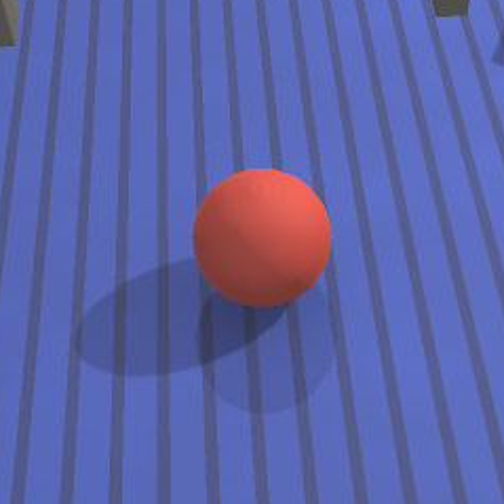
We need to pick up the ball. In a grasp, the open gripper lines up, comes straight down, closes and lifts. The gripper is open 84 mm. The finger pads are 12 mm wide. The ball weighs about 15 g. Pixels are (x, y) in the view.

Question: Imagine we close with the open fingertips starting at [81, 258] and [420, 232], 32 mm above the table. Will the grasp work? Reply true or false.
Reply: false
